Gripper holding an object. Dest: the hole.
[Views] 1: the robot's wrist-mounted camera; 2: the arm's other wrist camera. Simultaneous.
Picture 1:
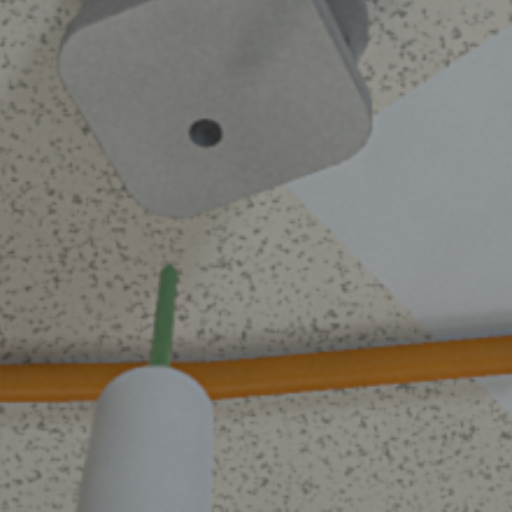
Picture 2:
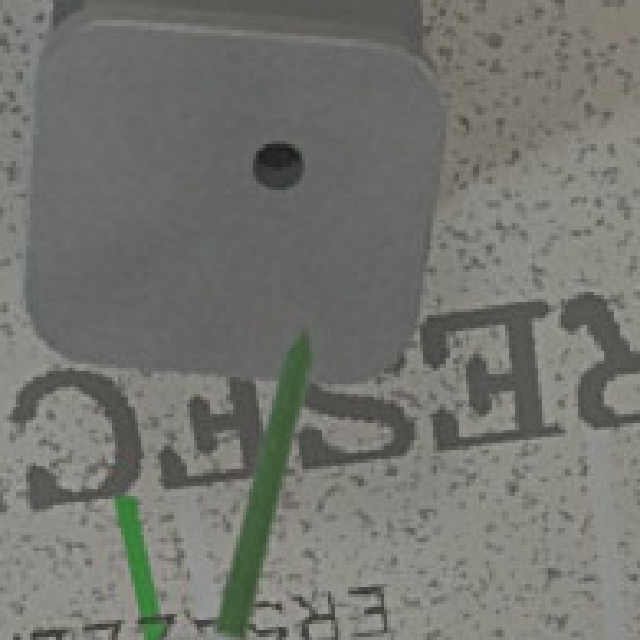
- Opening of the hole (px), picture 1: (205, 133)
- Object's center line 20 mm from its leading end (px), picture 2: (258, 518)
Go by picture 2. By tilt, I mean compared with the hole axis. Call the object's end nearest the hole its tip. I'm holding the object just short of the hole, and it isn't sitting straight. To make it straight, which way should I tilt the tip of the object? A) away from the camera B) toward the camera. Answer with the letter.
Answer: A
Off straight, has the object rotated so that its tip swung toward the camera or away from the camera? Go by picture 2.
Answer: Toward the camera
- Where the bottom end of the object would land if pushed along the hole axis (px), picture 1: (191, 129)
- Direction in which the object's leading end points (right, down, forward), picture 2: [0.18, -0.60, 0.78]
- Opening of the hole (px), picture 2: (278, 166)
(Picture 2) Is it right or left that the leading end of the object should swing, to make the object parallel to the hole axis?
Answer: Left
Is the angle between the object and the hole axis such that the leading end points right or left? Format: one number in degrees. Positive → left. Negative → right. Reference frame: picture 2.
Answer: -11
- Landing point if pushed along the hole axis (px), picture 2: (294, 181)
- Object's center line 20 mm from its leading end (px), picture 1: (161, 342)
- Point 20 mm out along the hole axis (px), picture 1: (192, 226)
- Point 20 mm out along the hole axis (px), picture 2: (284, 268)
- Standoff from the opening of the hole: 27.8 mm
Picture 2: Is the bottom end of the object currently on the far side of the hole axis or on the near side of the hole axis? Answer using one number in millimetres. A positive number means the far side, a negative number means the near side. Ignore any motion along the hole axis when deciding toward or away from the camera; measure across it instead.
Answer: 1.5
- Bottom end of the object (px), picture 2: (305, 332)
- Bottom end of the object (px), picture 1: (170, 263)
